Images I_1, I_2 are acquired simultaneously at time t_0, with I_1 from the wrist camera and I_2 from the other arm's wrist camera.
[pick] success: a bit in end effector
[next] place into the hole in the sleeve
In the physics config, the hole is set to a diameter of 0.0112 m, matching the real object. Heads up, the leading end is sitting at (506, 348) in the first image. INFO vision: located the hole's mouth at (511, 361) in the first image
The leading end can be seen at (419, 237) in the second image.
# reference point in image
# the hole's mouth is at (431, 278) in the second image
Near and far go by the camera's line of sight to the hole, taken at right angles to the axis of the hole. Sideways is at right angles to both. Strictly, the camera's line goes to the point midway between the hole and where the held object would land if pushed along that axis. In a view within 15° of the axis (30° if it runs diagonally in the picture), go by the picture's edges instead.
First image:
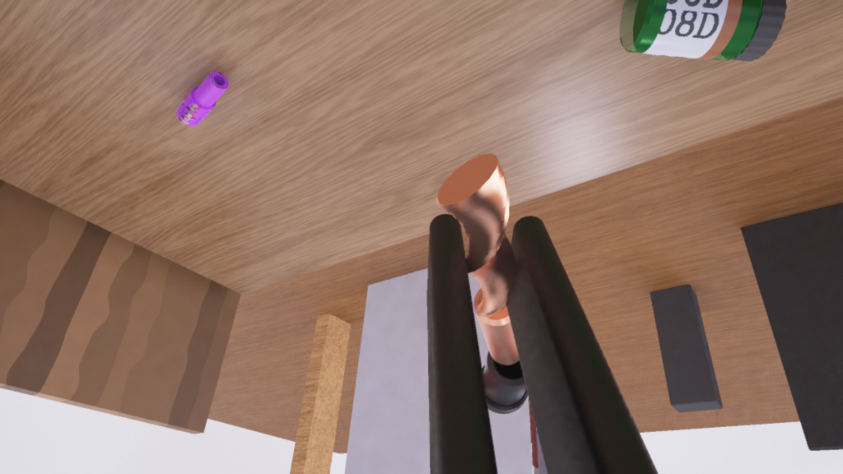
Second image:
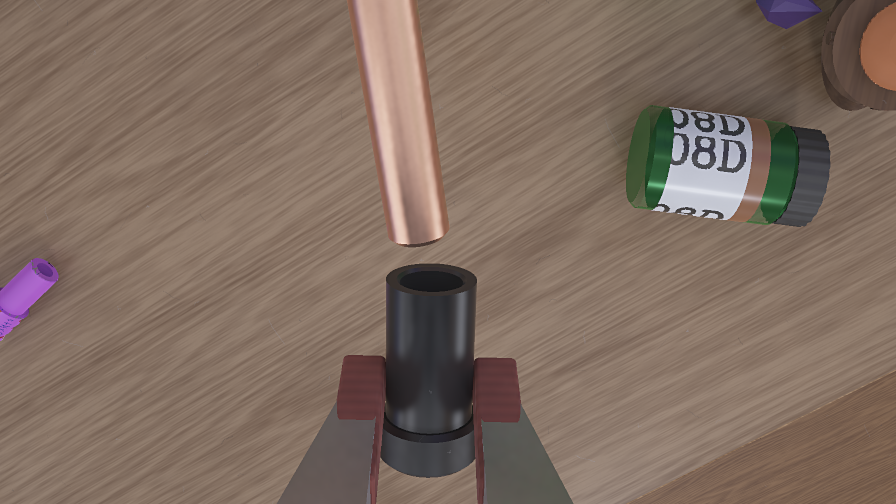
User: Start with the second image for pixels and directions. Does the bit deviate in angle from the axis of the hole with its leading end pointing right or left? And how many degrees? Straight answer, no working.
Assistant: 9 degrees right
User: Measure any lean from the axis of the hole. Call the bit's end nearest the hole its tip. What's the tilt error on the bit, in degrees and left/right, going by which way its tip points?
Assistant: 9° right
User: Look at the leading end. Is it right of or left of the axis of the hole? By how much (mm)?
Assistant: 2 mm left
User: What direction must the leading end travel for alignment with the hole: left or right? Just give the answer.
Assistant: right
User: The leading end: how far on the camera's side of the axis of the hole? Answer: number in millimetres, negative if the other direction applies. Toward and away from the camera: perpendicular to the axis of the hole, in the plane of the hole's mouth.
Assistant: -2
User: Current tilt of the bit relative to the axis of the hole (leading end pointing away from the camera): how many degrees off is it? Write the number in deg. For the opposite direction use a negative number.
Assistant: 5
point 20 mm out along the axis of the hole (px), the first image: (519, 340)
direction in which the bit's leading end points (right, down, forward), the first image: [0.20, 0.42, 0.88]
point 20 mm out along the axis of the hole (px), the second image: (433, 168)
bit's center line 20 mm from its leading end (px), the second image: (402, 127)
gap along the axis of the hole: 7 mm
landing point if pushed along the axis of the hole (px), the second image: (419, 274)
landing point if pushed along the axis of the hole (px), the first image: (504, 355)
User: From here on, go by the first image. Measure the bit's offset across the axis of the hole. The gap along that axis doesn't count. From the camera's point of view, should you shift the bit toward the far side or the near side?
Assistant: The near side
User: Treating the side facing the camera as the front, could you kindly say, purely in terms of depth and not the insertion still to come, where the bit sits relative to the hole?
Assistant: Behind it
